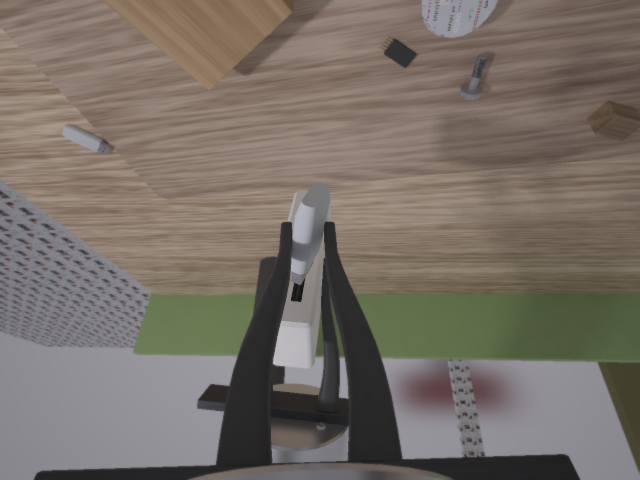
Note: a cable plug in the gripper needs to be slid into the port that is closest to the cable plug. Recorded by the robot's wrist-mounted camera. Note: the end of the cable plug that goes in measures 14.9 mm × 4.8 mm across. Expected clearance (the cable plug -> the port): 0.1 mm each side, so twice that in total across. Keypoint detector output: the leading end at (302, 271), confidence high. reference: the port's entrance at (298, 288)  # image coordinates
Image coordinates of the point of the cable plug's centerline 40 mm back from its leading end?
(313, 205)
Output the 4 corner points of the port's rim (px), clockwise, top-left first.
(295, 275), (305, 276), (301, 301), (290, 301)
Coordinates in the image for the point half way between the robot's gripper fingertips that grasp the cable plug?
(308, 227)
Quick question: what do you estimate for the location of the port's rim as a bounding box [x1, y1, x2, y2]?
[290, 275, 305, 301]
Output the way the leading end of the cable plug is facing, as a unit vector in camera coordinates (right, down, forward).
[-0.14, 0.68, 0.71]
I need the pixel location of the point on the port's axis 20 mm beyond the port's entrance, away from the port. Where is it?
(296, 260)
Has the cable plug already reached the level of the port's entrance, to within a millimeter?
no
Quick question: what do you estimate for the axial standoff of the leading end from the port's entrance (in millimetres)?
10.4 mm
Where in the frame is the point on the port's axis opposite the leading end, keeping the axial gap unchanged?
(297, 274)
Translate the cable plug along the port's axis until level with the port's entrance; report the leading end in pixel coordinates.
(303, 285)
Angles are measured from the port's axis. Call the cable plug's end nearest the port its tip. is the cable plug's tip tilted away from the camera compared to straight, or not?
yes
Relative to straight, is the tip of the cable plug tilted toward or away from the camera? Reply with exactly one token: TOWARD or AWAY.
AWAY
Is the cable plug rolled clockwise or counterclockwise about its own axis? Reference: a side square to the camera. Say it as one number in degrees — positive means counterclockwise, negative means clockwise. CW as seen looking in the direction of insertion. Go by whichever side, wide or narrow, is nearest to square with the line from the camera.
-16.7
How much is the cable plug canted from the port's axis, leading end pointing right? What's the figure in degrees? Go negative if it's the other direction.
-7.8
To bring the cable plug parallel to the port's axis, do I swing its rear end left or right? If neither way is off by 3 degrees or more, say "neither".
left
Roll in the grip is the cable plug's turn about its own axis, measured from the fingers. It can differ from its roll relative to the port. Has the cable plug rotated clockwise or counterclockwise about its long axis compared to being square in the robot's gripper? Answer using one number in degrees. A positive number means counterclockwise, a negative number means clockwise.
-24.0
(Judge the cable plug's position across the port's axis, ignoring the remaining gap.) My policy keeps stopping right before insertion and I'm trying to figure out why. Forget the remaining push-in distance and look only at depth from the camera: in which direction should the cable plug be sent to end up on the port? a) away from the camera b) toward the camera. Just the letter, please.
b
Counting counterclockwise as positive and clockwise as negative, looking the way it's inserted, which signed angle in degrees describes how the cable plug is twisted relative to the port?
-16.3°
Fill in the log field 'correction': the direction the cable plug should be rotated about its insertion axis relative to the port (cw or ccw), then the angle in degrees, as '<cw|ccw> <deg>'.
ccw 16.3
